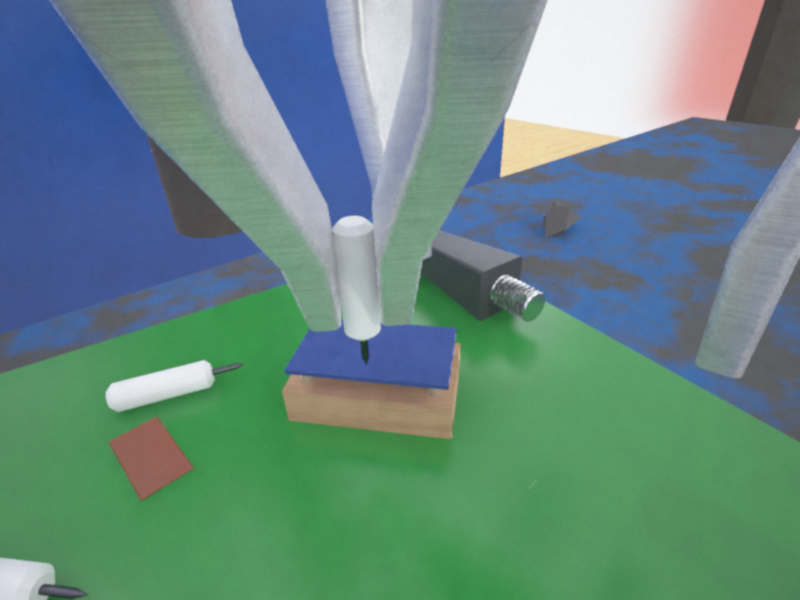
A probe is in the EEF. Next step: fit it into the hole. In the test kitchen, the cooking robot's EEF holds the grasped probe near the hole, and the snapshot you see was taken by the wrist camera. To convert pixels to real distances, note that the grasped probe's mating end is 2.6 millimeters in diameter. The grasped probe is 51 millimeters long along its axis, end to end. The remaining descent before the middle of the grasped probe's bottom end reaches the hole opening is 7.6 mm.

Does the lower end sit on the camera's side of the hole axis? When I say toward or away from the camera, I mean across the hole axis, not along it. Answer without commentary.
yes
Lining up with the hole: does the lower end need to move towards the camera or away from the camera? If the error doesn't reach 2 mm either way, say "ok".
away
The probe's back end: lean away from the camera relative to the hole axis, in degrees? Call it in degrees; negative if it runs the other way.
-0.1
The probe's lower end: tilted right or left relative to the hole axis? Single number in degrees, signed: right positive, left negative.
-0.1
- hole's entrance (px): (365,357)
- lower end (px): (366,364)
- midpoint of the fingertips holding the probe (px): (359,294)
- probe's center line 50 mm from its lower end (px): (352,224)
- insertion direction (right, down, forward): [0.03, 0.85, 0.53]
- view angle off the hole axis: 51.1°
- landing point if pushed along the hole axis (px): (367,382)
